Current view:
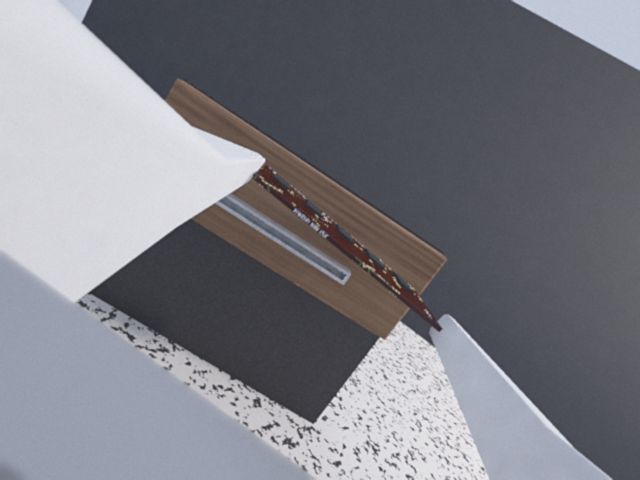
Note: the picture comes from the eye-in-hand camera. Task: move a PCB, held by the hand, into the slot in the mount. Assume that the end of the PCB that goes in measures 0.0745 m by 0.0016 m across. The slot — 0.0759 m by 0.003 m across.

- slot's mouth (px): [269, 230]
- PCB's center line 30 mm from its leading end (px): [348, 249]
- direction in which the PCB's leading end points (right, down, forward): [-0.04, -0.24, 0.97]
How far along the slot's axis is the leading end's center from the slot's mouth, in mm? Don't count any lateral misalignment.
Unclear from nearly end-on: probably 11 to 29 mm. A look from the side would settle it.
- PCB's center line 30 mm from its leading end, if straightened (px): [343, 249]
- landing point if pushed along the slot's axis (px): [339, 222]
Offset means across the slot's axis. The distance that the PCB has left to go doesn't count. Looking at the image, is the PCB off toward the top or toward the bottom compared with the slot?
It's off toward the top of the image.
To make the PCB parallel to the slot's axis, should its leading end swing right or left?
right
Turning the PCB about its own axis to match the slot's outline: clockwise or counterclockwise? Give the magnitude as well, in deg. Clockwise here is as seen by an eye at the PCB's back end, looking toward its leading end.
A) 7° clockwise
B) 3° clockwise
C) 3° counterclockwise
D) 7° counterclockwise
D
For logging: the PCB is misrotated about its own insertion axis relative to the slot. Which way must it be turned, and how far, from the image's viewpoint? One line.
counterclockwise 7 degrees
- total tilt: 3°
